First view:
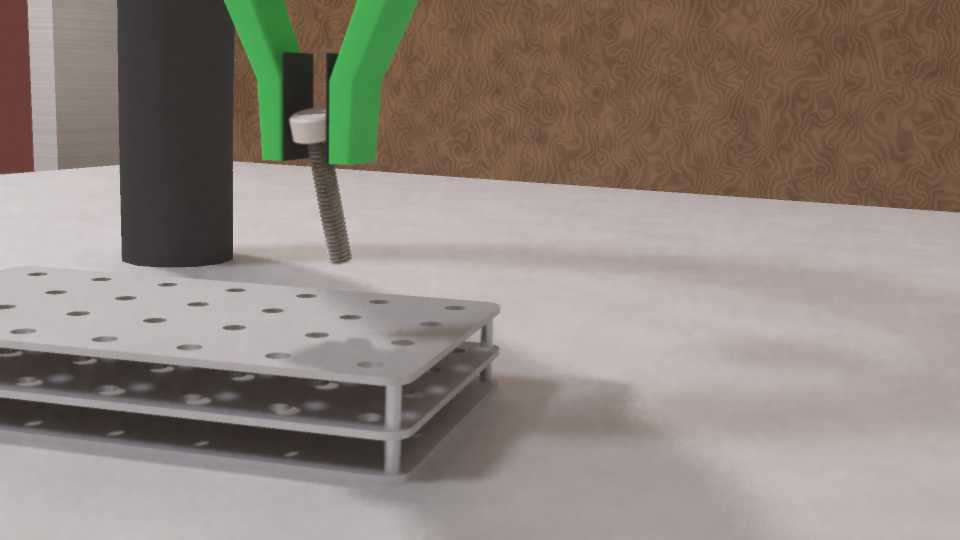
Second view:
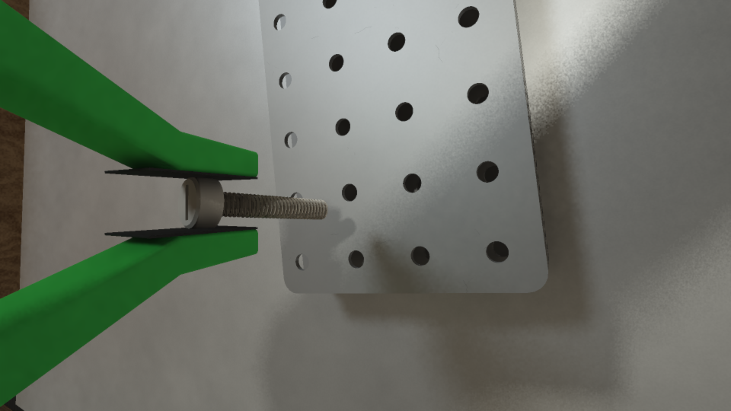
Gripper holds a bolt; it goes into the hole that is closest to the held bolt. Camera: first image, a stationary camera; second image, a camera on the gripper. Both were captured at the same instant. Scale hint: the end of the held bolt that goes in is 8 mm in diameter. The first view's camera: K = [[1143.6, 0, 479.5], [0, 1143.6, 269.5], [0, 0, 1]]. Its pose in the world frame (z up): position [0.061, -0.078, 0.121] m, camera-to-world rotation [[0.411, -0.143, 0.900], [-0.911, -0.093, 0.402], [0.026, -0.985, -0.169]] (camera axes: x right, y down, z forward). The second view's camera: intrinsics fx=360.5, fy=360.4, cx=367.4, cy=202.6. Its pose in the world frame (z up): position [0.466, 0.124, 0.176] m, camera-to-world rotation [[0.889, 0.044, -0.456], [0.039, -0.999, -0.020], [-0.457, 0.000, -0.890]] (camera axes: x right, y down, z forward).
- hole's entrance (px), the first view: (317, 335)
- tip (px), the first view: (340, 260)
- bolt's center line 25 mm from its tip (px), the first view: (327, 190)
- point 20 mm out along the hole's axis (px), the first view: (317, 276)
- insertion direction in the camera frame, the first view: [-0.03, 0.99, 0.17]
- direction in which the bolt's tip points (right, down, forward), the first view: [0.13, 0.91, 0.39]
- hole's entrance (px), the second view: (349, 192)
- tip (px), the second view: (321, 209)
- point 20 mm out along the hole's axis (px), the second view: (324, 191)
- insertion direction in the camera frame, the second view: [0.46, 0.00, 0.89]
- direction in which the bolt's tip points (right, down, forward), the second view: [0.68, 0.06, 0.73]
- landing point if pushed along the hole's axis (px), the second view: (354, 208)
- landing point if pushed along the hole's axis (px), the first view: (340, 336)
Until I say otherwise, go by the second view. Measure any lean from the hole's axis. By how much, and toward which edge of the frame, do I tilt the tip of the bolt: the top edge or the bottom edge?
3° toward the top edge
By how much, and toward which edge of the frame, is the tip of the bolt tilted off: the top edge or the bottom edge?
3° toward the bottom edge
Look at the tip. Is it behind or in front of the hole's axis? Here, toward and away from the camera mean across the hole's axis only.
in front
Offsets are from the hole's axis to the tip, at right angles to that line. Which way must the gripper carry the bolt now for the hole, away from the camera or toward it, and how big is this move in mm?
Away from the camera, 2.6 mm.
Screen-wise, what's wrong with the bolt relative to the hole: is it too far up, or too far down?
It's too far down on the screen.
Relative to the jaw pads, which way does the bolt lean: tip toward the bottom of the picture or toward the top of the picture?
down
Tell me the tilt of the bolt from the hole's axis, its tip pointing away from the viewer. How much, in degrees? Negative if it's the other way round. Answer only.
-15
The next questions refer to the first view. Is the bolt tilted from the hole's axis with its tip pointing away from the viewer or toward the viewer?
away
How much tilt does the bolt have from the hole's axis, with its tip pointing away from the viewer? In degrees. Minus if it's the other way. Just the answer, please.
12
